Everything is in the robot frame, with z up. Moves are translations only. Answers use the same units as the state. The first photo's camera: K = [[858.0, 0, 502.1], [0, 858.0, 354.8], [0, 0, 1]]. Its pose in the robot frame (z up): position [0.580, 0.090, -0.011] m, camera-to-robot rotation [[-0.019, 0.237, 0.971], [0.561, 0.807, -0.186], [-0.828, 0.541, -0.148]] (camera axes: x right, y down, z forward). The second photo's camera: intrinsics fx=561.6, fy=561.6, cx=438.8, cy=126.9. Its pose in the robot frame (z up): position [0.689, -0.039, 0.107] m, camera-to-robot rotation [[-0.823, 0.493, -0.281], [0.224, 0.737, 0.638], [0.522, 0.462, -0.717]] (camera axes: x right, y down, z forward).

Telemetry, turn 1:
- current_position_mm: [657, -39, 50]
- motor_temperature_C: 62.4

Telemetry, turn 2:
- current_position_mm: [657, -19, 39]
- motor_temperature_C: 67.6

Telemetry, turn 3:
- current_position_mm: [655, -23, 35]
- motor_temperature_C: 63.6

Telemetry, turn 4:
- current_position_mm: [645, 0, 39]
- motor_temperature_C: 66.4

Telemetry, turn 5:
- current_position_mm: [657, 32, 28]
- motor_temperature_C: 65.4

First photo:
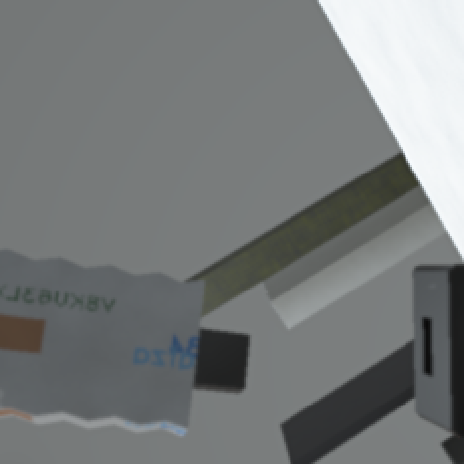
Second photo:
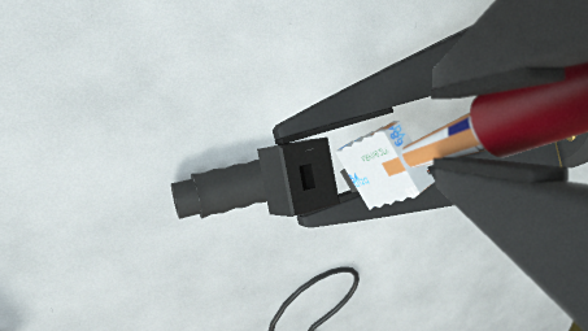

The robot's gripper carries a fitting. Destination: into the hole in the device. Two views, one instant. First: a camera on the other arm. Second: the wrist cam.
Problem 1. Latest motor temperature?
65.4 C

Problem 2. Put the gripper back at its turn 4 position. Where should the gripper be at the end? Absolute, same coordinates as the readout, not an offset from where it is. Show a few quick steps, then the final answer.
Now at [657, 32, 28]
Move by [-12, -32, 11]
x: 657 - 12 = 645
y: 32 - 32 = 0
z: 28 + 11 = 39
Final answer: [645, 0, 39]

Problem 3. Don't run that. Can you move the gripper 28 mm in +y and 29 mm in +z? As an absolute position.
[657, 60, 57]

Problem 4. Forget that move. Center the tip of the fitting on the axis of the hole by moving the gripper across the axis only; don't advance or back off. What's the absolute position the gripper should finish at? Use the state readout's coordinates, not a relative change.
[657, 31, 28]
